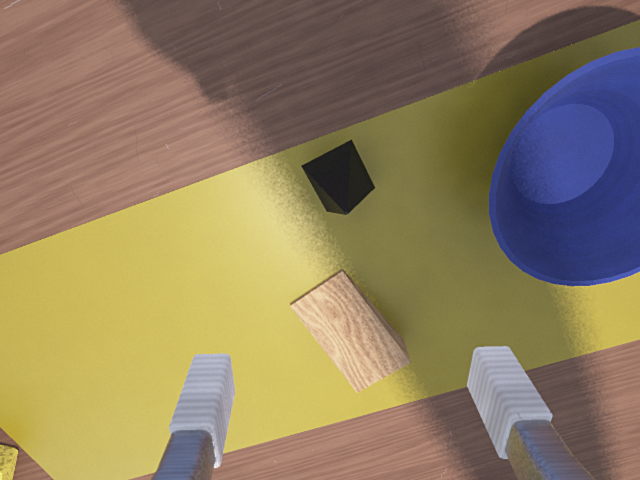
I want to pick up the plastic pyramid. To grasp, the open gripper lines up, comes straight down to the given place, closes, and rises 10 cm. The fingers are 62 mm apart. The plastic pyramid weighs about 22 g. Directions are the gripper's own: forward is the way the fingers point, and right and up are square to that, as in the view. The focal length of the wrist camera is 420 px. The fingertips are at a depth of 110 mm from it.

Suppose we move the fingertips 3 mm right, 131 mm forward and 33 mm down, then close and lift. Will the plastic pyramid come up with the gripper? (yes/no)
no
